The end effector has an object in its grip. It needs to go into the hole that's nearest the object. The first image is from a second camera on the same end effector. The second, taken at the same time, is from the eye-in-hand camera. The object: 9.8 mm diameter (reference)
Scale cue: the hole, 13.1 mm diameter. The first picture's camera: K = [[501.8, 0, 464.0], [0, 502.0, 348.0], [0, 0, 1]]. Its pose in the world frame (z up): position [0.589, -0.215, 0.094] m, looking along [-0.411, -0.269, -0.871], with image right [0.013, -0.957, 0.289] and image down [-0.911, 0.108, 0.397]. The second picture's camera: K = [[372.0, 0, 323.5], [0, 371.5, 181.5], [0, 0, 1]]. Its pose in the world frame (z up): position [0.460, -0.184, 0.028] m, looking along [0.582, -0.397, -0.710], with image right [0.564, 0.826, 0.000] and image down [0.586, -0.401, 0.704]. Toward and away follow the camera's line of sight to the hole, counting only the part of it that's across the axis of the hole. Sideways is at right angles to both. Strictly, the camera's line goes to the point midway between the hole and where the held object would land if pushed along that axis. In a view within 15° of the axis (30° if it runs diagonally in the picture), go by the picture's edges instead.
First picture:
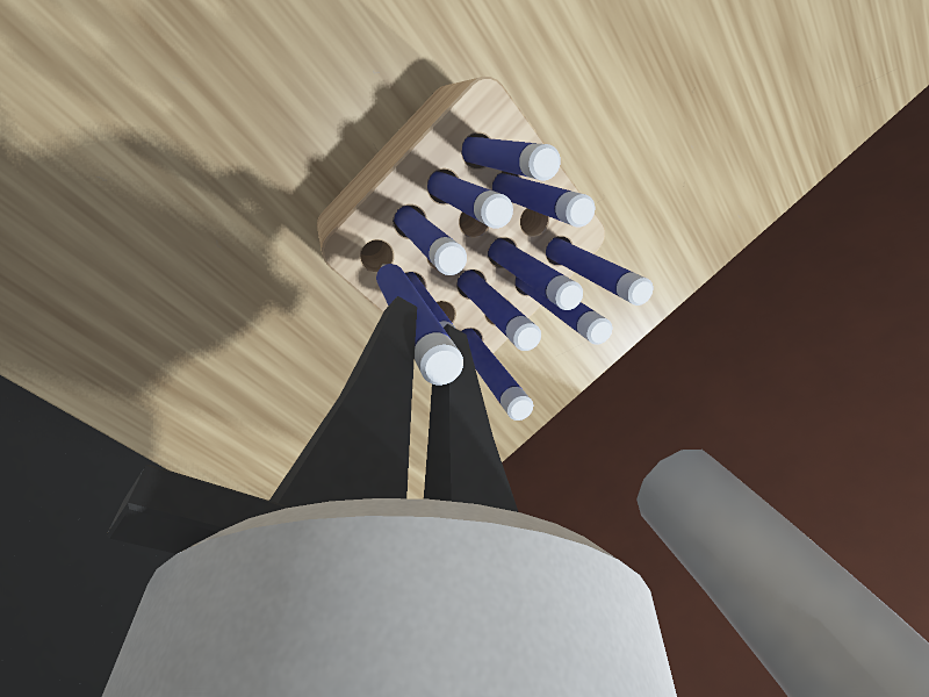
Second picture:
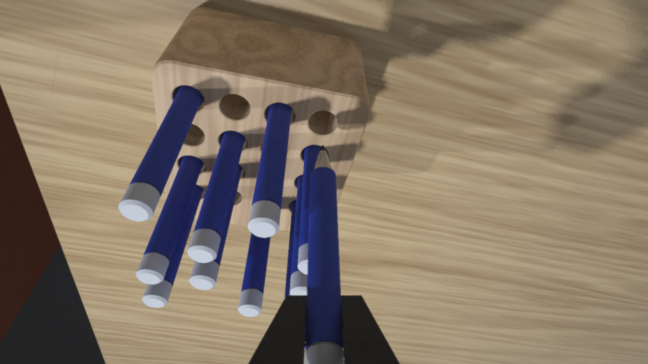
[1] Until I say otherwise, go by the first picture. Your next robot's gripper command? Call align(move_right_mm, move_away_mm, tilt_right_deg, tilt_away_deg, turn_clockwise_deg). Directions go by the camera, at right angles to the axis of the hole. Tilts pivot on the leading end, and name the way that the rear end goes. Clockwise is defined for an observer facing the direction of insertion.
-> align(-0.4, 0.2, 0, 0, 0)
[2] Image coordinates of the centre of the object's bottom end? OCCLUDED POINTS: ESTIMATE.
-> (383, 264)
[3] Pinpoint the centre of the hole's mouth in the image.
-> (377, 256)
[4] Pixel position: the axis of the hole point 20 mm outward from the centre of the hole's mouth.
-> (384, 269)
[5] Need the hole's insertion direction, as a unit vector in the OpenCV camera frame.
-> [-0.29, -0.40, 0.87]
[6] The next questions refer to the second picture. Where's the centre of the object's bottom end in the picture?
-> (322, 145)
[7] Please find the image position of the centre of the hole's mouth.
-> (323, 123)
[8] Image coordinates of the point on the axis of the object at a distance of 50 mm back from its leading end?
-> (323, 246)
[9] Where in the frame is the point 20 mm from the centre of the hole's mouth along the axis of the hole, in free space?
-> (322, 153)
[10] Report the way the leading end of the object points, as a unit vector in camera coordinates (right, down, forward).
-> [-0.01, -0.71, 0.71]
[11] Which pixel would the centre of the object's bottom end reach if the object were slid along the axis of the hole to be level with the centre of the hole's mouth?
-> (323, 124)
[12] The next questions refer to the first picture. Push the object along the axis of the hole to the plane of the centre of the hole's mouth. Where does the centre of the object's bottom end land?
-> (377, 255)
